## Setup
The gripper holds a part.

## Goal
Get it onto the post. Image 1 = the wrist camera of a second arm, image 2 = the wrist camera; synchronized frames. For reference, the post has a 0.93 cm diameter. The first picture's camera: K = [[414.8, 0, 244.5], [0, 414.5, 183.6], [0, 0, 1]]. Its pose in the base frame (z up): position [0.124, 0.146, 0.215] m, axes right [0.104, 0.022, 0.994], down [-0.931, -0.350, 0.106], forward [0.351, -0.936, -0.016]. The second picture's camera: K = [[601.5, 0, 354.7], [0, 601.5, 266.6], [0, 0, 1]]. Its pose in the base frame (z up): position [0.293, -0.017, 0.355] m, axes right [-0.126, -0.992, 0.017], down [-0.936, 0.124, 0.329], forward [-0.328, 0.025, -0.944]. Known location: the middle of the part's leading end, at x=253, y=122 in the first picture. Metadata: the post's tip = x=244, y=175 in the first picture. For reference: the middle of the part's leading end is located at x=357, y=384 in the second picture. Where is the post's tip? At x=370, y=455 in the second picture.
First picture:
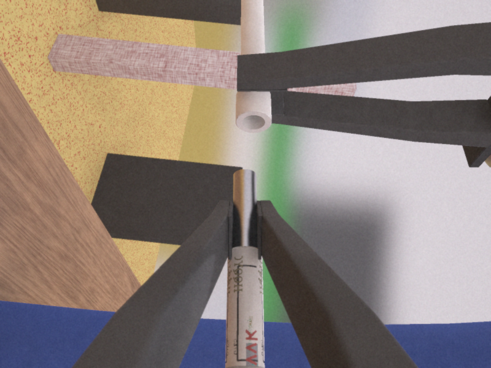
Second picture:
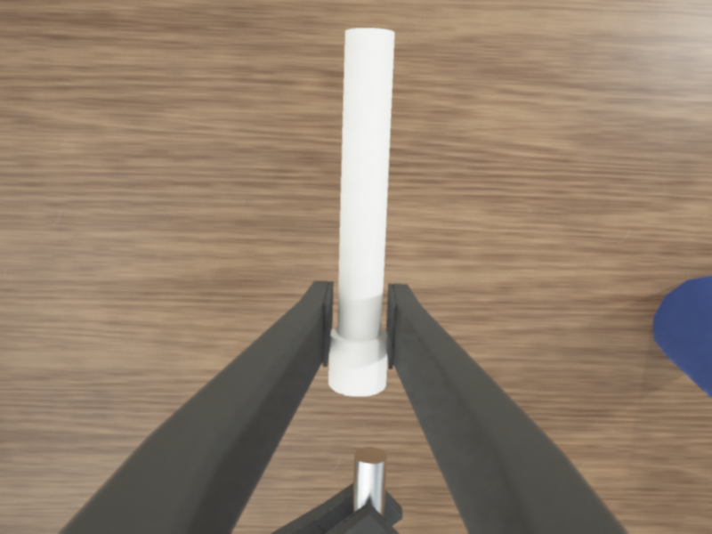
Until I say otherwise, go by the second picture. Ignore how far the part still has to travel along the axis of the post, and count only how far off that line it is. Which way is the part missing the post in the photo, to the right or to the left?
It's missing it to the left.

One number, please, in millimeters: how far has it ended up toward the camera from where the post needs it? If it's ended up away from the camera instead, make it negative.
+4 mm

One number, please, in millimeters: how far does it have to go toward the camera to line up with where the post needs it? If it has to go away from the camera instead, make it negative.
-4 mm

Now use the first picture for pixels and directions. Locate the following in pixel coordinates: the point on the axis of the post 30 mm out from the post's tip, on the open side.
x=244, y=116

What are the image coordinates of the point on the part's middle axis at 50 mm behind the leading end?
x=252, y=40

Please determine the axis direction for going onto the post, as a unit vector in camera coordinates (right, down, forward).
[0.00, 0.87, -0.49]

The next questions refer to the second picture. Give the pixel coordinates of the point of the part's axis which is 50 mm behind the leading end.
x=363, y=198

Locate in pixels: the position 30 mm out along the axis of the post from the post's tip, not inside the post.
x=374, y=356

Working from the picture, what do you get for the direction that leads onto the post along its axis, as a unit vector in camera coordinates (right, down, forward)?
[-0.03, 0.97, 0.23]

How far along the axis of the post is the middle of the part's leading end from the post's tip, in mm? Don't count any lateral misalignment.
23 mm

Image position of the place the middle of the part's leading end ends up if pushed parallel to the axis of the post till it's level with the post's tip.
x=354, y=461

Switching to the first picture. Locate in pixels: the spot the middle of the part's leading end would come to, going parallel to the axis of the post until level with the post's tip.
x=254, y=169

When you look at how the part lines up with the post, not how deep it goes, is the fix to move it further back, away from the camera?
Yes

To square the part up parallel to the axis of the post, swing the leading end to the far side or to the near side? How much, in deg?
0°

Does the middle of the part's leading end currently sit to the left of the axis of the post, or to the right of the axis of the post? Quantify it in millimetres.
Right, 4 mm

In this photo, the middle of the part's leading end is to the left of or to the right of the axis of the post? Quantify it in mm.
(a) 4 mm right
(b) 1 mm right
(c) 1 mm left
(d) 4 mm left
a
